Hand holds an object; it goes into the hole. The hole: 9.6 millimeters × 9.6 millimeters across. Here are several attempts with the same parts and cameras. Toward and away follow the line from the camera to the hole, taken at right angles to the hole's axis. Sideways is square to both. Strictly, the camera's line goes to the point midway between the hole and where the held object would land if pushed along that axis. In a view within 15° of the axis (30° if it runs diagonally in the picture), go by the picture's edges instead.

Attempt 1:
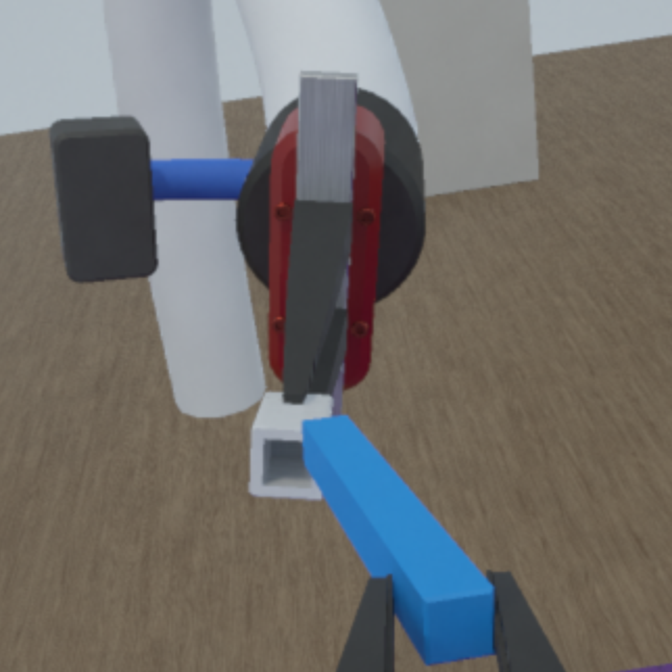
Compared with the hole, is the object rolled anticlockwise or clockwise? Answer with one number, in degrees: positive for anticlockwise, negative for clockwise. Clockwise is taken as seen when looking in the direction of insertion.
6.6
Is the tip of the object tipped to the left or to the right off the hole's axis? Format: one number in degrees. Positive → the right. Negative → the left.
-12.9
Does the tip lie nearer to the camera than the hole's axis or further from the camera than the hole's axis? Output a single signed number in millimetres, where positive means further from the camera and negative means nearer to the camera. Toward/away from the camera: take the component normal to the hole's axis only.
-9.4
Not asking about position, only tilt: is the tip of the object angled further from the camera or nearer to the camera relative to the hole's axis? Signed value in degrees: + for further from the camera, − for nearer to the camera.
6.1
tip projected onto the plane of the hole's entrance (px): (327, 424)

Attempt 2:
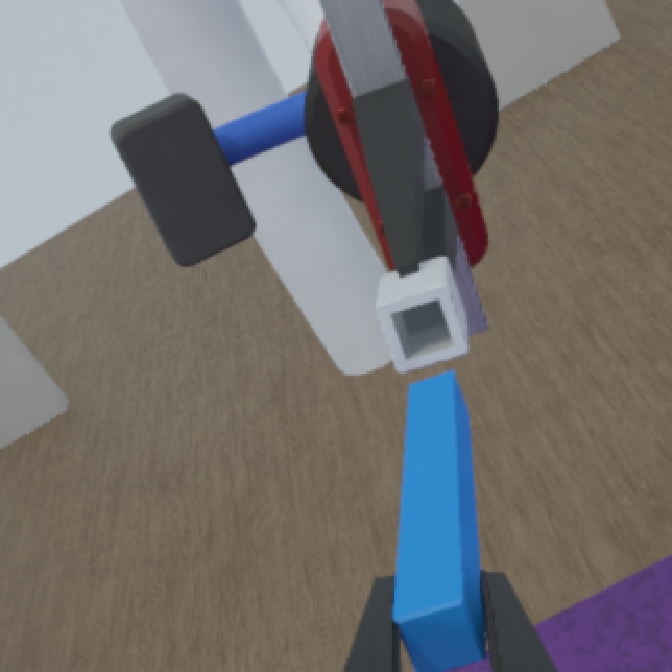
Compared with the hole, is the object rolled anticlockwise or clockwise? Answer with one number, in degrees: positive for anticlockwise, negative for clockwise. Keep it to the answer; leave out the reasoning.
2.2
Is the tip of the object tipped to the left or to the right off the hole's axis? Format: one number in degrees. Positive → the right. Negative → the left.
0.0
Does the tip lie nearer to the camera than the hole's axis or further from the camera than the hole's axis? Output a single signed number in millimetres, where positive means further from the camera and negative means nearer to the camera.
9.9
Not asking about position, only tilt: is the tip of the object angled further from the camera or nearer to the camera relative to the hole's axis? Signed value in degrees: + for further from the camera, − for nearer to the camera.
0.0
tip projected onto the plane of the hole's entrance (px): (438, 380)

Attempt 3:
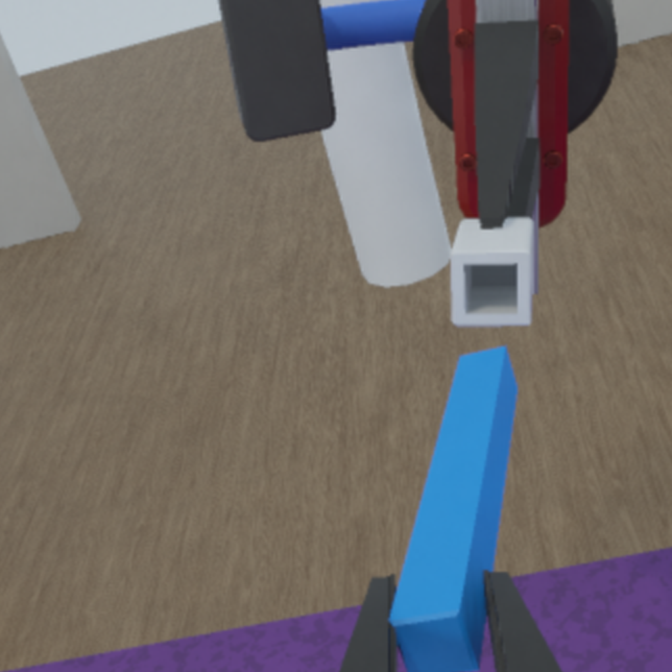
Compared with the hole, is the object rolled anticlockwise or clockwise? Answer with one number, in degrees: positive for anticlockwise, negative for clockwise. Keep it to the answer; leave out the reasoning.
14.1
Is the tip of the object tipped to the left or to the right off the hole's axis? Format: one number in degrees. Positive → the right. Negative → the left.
1.2
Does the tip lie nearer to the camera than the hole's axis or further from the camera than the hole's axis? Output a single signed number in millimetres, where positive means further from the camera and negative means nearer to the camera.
12.8
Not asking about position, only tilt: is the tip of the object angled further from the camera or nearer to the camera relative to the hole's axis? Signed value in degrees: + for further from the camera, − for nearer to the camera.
-1.3
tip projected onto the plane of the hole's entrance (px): (491, 355)

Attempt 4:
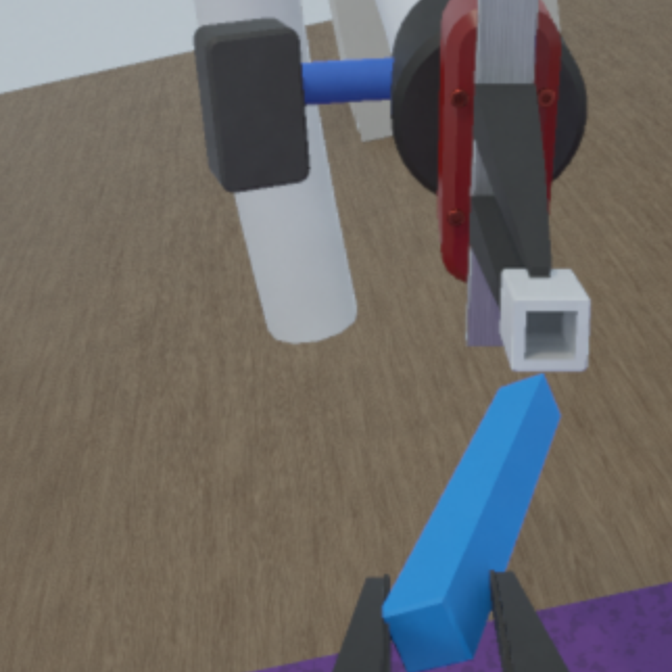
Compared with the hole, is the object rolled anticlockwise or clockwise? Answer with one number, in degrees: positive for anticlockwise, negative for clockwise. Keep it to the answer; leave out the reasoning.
24.1
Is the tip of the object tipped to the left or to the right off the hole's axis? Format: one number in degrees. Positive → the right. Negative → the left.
13.6
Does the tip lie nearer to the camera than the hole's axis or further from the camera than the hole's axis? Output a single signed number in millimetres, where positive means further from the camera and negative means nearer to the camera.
6.0
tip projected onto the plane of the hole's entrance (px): (523, 378)

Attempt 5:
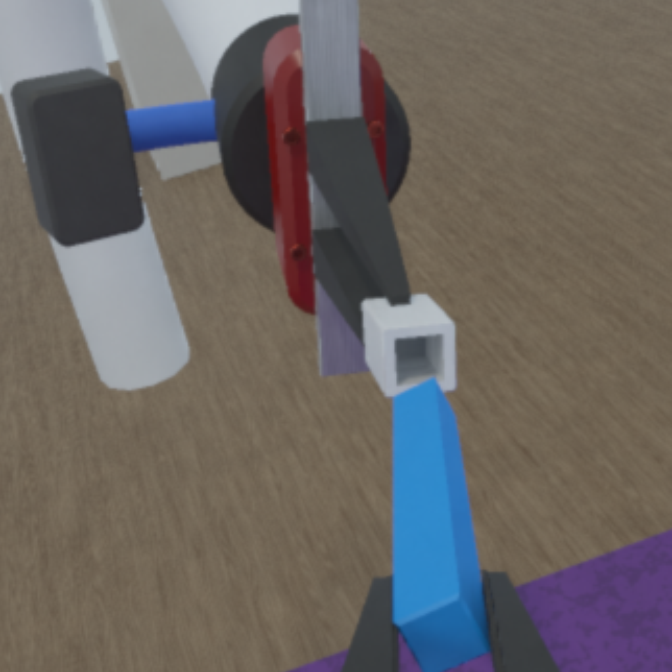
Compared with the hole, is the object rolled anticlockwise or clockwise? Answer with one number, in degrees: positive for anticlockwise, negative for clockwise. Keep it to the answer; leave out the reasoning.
24.2
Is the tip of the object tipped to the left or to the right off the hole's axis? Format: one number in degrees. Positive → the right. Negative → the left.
10.4
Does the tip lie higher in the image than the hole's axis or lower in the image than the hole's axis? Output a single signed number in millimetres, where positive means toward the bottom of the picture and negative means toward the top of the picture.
4.4
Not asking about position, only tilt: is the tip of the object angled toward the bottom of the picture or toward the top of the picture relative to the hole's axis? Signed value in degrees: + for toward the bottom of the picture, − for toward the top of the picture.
-0.3
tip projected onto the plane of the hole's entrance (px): (408, 381)

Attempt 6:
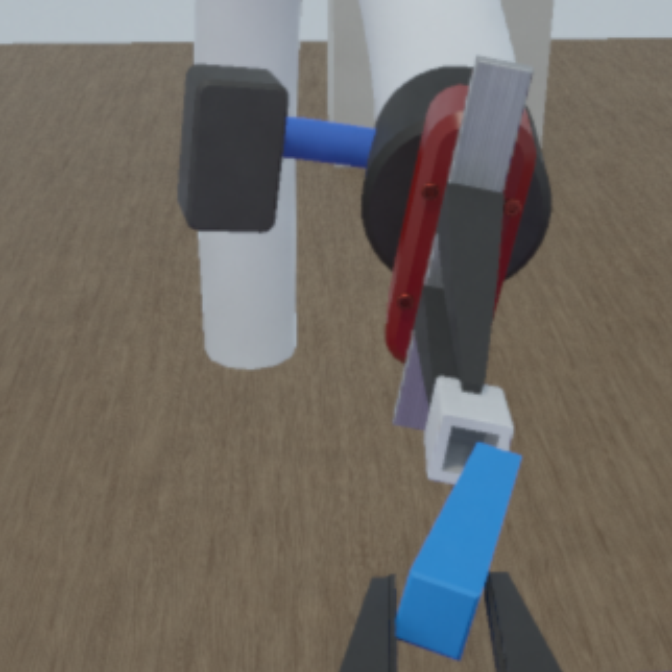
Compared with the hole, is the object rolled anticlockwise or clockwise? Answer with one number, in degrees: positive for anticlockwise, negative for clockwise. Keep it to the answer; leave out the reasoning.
-3.8
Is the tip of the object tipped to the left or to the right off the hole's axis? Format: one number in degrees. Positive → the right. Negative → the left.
7.3
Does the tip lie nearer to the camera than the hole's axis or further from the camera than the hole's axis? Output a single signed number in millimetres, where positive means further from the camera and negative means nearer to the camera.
-0.9
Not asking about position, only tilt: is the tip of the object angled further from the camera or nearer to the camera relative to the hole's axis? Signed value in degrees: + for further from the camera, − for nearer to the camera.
11.8
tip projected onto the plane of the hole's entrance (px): (487, 445)

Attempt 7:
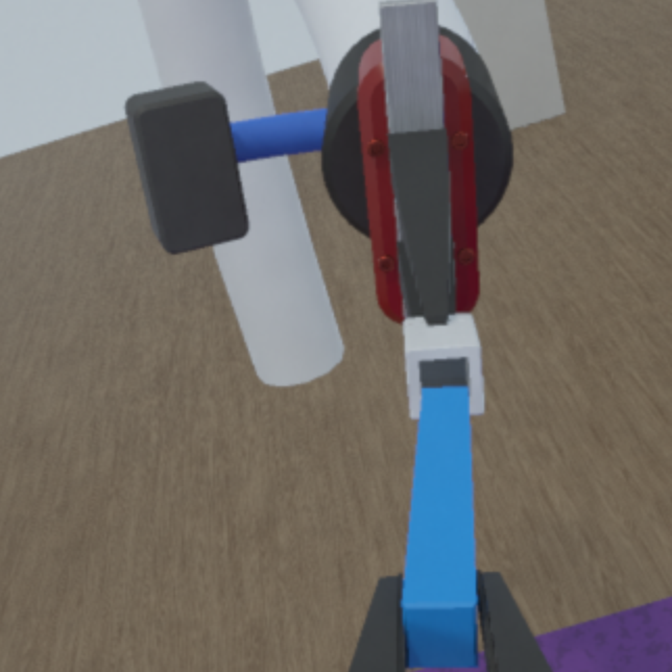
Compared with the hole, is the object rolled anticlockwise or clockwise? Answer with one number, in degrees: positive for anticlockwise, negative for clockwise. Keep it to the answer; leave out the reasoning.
-1.5
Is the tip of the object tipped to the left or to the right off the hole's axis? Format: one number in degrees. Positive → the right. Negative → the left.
2.9
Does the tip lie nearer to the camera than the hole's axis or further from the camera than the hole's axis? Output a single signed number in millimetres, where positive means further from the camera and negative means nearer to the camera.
1.4
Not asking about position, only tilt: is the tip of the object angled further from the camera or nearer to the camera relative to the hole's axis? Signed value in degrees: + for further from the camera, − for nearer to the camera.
1.0
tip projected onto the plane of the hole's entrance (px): (443, 389)

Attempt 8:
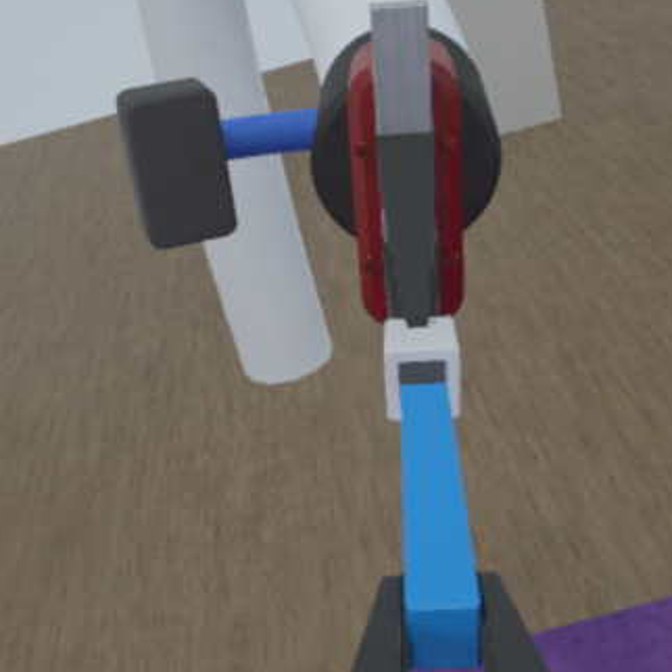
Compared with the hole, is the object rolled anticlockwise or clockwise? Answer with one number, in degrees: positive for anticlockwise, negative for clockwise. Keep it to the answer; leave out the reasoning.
0.0
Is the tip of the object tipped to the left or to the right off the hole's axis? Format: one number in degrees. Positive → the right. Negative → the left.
0.0
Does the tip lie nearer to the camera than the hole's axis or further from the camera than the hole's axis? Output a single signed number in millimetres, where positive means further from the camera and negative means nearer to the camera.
0.0
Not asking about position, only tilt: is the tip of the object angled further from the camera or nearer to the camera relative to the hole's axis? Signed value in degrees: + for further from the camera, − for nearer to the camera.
0.0
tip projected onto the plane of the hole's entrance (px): (423, 384)
